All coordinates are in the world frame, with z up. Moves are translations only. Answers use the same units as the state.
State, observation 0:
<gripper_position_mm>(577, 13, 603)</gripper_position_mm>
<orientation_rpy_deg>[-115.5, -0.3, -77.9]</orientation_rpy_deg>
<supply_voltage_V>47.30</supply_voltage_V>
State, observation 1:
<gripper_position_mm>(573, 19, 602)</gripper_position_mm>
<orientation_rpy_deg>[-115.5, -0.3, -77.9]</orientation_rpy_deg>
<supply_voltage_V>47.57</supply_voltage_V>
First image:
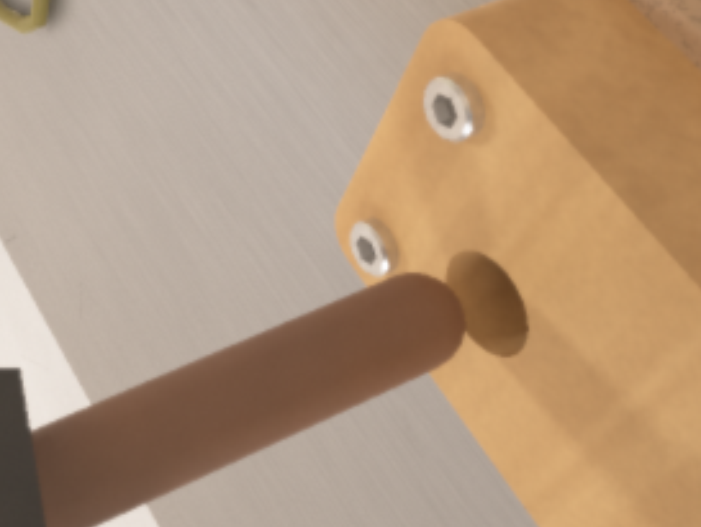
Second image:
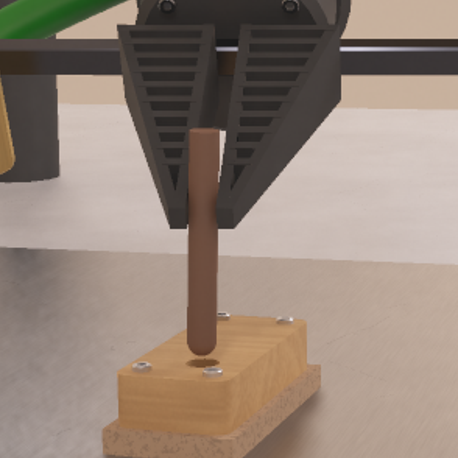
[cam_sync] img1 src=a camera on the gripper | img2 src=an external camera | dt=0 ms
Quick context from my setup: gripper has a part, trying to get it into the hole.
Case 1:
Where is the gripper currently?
(573, 19, 602)
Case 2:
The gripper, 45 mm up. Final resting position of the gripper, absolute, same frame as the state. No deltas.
(573, 19, 647)
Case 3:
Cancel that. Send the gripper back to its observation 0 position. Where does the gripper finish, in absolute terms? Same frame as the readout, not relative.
(577, 13, 603)
